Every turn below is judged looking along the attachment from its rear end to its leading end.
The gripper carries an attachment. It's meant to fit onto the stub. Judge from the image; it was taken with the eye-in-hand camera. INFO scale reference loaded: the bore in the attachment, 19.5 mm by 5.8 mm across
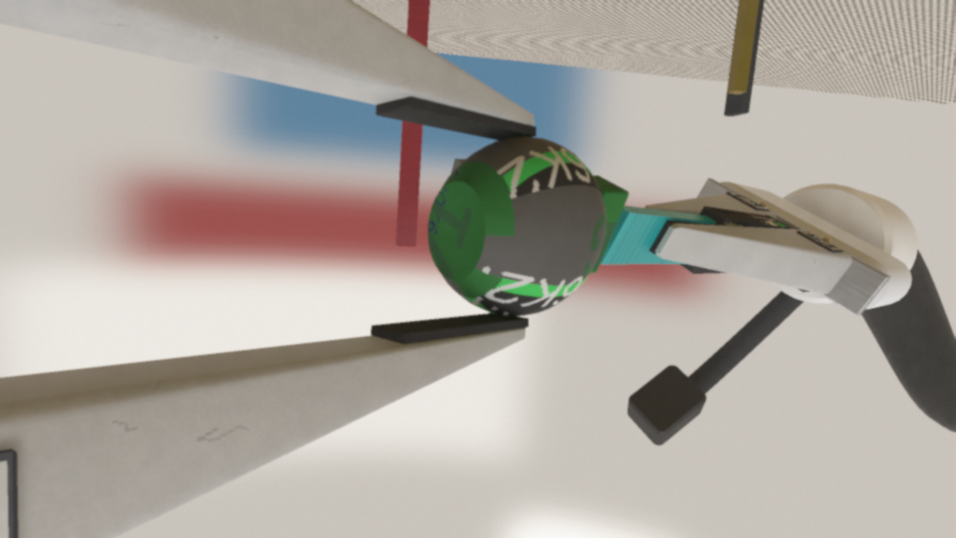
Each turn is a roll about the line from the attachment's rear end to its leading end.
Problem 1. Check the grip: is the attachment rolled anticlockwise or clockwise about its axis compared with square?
clockwise

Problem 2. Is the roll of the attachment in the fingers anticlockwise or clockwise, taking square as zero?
clockwise
